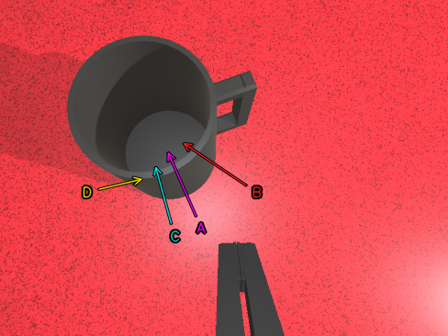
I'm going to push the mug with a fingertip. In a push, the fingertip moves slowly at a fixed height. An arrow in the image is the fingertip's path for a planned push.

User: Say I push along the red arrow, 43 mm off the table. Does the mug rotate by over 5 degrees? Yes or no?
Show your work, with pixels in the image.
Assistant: The push goes from (246, 185) to (184, 143).
In the image, it goes mostly left.
The center of mass is at (168, 135).
The push's line passes through the center of mass.
Pushing left, through the center of mass, slides it with almost no turn.
Answer: No
